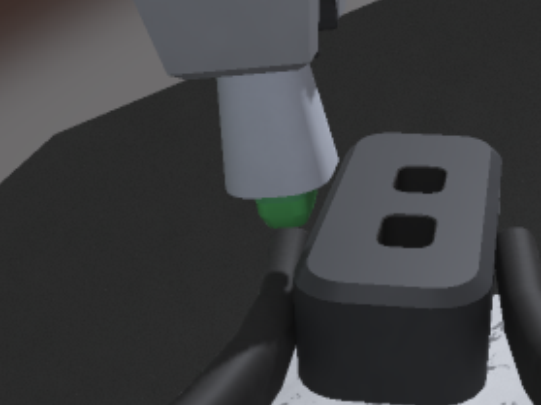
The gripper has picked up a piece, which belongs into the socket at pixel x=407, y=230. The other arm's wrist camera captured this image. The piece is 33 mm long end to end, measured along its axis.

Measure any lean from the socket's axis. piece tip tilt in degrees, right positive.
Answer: 7
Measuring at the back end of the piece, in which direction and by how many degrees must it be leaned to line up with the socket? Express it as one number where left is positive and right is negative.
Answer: -7°
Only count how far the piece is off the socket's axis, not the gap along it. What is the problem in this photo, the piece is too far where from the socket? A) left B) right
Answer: A
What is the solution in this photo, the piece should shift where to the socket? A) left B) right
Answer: B
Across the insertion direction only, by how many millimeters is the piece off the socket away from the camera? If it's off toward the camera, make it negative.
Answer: +2.0 mm
